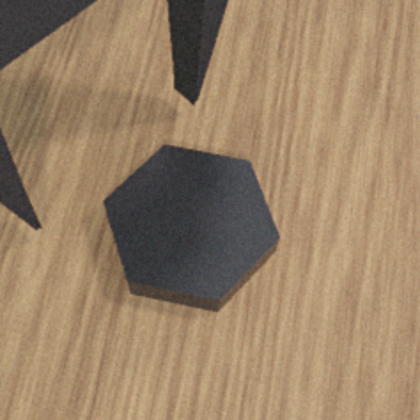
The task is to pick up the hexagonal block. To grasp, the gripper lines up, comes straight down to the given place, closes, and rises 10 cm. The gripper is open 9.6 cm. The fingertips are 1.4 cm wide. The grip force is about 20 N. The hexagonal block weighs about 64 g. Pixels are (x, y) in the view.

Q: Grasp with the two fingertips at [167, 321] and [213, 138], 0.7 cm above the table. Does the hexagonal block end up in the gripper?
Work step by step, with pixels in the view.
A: Way in: clear.
The fingers overlap it by 0.9 cm from their tips.
Width at the pads: 7.0 cm
Once gripped, the pads press on it head-on.
Weight: about 64 g
Center of mass: [190, 226], 0.0 cm horizontally from the middle of where it's gripped
The pads can hold that.
Answer: Yes.
